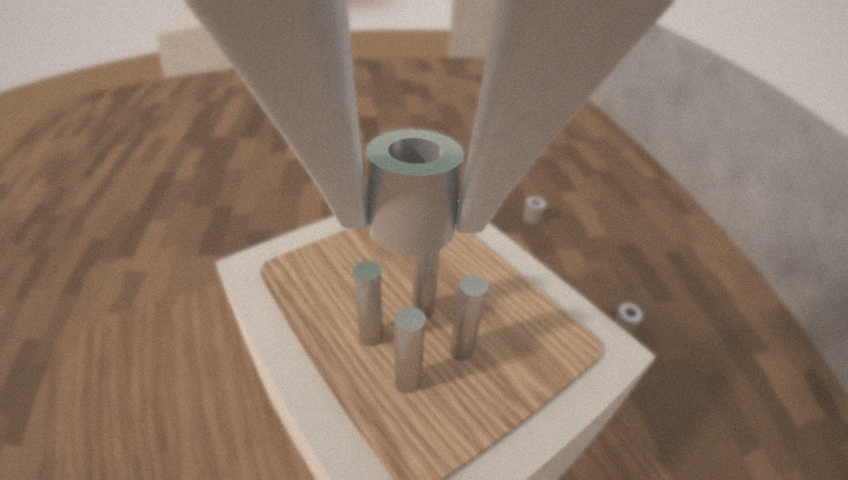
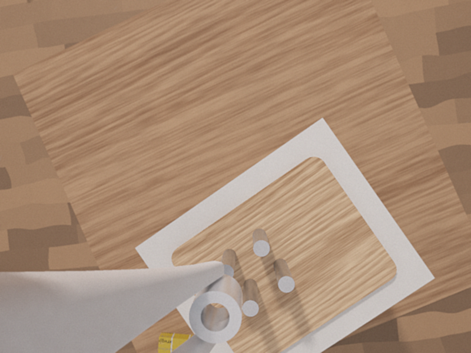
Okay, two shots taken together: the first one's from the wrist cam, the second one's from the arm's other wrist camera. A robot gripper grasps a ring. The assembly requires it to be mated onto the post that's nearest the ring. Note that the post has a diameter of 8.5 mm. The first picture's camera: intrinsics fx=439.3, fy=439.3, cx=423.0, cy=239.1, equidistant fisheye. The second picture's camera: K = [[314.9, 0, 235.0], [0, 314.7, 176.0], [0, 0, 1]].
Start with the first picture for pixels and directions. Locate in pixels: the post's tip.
(410, 318)

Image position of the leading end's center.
(411, 227)

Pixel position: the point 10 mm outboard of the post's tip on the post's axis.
(411, 293)

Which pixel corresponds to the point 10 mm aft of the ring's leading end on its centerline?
(413, 189)

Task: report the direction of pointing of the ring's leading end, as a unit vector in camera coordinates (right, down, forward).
[-0.05, 0.77, 0.64]

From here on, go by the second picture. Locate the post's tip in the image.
(225, 272)

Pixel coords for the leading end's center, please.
(220, 295)

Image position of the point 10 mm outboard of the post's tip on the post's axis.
(224, 279)

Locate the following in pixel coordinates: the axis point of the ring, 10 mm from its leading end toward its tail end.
(217, 306)

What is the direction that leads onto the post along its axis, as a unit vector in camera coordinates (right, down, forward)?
[0.04, -0.02, 1.00]

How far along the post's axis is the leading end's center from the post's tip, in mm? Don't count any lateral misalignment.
31.1 mm

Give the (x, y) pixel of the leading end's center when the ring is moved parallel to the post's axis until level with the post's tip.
(225, 271)

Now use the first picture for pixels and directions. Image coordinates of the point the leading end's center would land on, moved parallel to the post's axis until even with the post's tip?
(408, 318)

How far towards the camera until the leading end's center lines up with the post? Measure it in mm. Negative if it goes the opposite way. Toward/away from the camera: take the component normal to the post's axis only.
0.0
